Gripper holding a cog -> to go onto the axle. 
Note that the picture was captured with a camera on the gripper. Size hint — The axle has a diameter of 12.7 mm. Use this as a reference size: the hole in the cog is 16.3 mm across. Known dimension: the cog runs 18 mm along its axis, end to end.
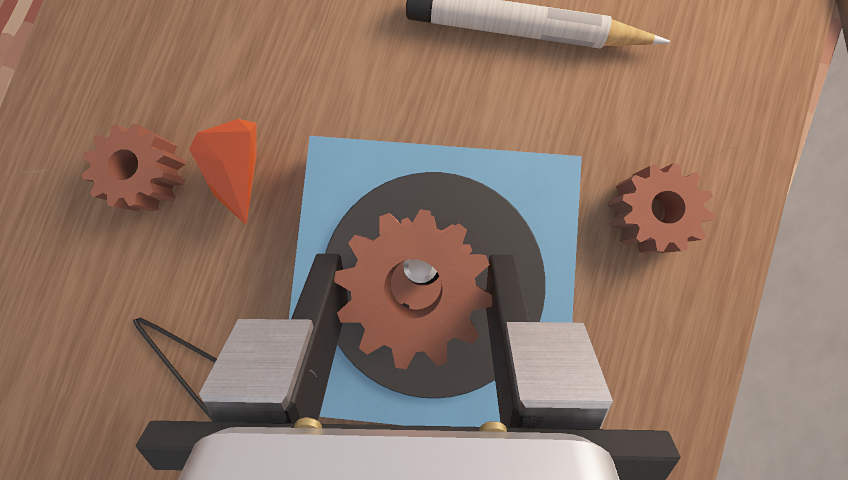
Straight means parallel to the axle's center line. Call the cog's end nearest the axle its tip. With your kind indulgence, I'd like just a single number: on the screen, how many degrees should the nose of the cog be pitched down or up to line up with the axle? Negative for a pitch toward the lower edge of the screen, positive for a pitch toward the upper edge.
-3°
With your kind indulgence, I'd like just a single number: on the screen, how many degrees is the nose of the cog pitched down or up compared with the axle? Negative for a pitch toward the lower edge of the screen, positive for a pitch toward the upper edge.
+3°
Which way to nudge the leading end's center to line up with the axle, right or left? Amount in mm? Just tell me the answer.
0.7 mm right
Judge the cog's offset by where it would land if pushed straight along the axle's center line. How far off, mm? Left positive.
0.7 mm
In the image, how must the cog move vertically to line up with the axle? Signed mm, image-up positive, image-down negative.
+6.1 mm
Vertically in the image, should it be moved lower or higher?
Higher
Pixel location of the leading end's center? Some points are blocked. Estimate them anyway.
(416, 283)
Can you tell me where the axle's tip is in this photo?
(420, 265)
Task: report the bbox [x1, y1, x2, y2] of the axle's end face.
[408, 253, 432, 277]
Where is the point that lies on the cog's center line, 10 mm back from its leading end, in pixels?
(414, 286)
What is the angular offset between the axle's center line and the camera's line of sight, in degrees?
3
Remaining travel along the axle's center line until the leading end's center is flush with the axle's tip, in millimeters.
Unclear from nearly end-on: probably 5 to 21 mm. A look from the side would settle it.
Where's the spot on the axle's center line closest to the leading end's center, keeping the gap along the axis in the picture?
(418, 264)
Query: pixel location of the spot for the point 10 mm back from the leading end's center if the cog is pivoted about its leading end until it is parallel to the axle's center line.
(414, 284)
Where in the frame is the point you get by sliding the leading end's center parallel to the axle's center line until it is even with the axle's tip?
(418, 282)
